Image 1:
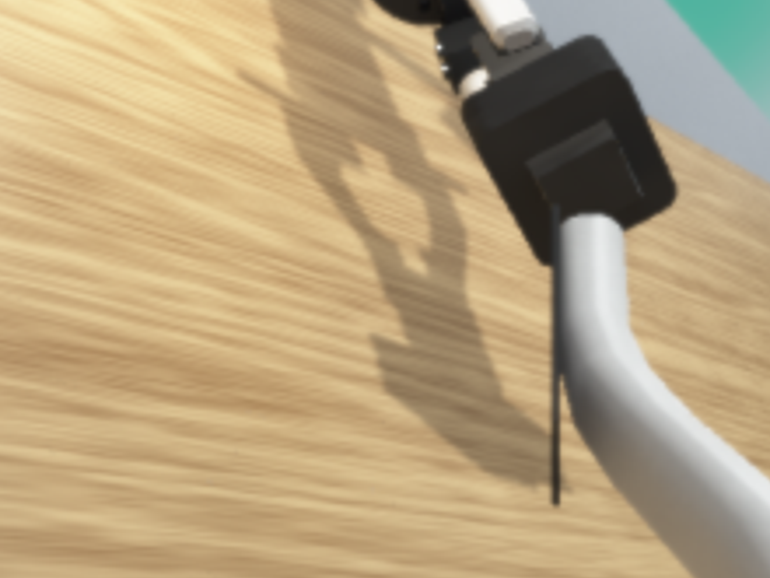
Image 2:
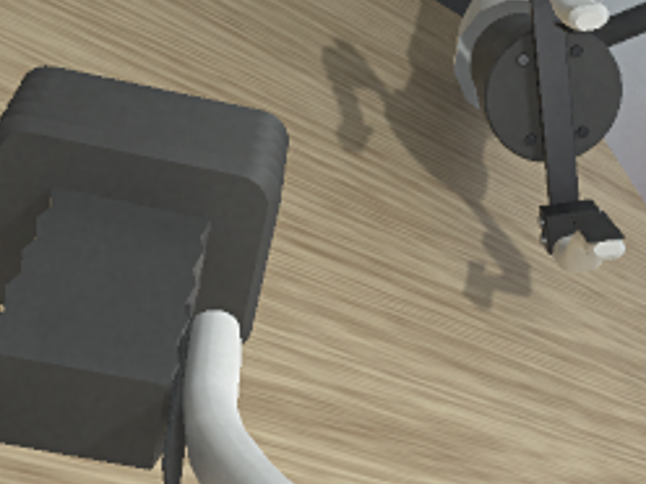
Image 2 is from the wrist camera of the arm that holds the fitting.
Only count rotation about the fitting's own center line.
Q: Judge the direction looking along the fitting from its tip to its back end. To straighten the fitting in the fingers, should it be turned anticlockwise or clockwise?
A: clockwise

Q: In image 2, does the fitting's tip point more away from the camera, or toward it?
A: away

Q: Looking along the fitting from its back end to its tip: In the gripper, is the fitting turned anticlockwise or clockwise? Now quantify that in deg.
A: clockwise, 12°
